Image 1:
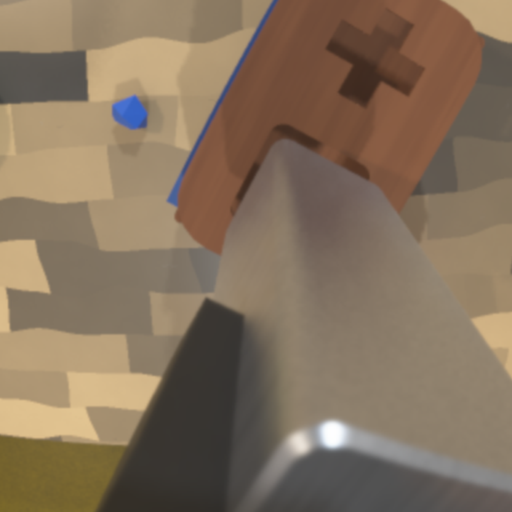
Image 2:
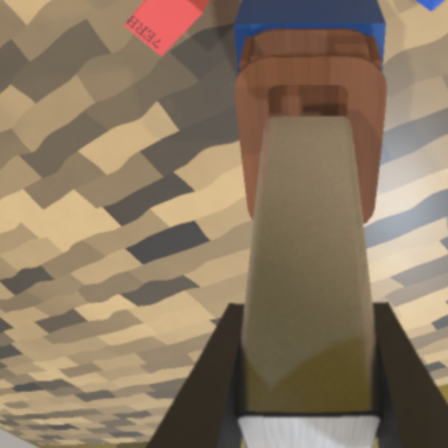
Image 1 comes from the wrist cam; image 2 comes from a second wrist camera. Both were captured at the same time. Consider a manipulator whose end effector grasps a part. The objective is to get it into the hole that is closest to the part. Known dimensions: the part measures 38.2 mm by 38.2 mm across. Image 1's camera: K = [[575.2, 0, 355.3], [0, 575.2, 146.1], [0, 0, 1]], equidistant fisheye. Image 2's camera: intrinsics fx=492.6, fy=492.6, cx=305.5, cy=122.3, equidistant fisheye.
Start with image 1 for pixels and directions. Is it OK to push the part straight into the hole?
Yes. It's lined up and straight, so slide it straight in.
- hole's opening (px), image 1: (299, 193)
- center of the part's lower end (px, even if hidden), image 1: (304, 215)
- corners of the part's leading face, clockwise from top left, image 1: (280, 138), (382, 192), (326, 286), (226, 238)
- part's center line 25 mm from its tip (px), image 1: (309, 244)
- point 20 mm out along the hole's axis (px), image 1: (303, 210)
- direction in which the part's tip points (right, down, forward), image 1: [-0.14, -0.19, 0.97]
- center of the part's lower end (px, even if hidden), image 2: (308, 149)
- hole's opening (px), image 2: (307, 118)
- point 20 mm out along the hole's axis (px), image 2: (308, 142)
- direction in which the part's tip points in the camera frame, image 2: [0.00, -0.57, 0.82]
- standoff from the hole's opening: 25 mm
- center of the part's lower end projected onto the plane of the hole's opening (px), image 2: (307, 118)
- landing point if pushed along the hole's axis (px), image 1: (300, 193)

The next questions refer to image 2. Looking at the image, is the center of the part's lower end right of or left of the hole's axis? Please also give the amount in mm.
0 mm
